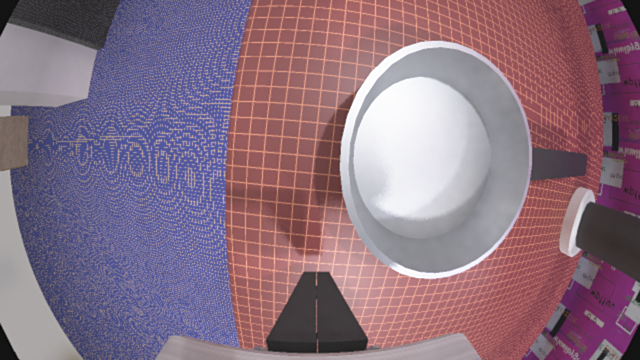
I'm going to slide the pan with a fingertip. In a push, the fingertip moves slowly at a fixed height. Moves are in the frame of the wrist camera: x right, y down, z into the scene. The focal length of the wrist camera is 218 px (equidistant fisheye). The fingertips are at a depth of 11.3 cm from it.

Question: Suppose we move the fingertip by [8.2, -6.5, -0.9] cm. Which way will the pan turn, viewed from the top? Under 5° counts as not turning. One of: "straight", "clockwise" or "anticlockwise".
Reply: straight

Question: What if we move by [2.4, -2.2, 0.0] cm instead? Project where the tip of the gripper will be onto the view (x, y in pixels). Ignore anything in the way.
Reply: [360, 244]
